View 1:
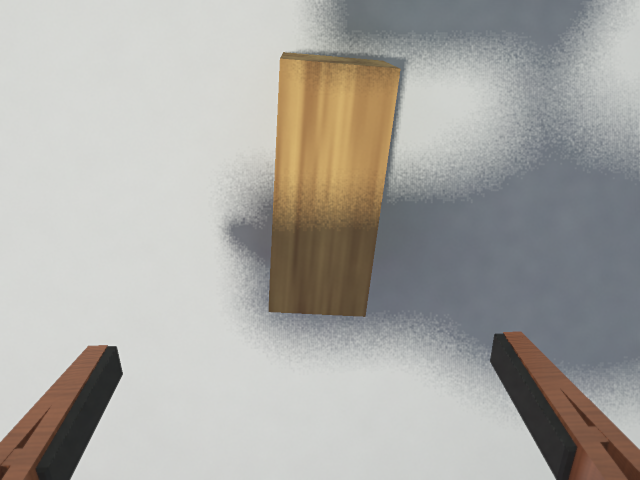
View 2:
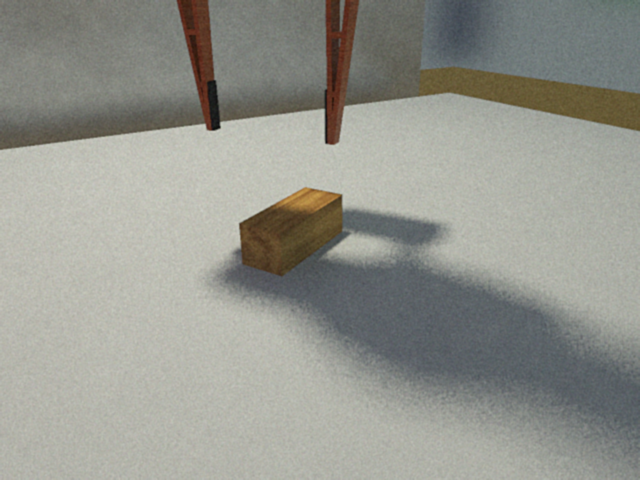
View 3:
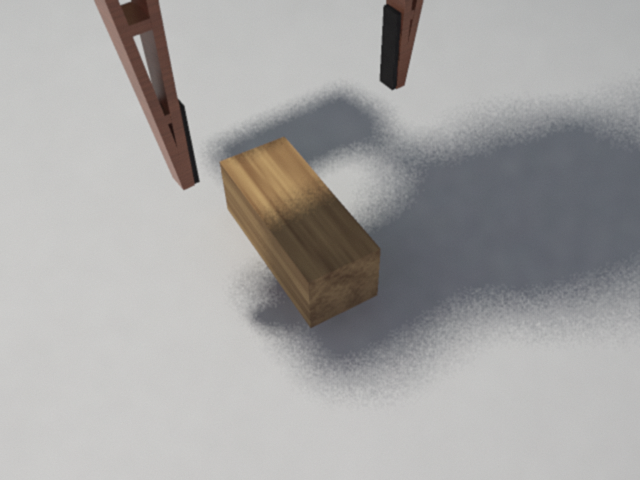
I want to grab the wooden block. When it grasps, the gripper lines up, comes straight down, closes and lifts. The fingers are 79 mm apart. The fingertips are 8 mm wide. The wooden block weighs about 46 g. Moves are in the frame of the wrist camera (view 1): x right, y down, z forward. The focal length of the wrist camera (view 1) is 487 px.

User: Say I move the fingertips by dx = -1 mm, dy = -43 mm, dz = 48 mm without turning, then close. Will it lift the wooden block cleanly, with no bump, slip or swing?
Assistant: Yes

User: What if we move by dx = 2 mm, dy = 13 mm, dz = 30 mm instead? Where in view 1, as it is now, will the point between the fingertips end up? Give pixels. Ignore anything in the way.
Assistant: [318, 375]

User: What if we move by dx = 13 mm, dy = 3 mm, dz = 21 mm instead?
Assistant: [360, 345]

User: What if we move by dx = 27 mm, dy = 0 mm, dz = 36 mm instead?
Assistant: [406, 324]

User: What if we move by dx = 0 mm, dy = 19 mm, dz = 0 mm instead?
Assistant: [308, 439]
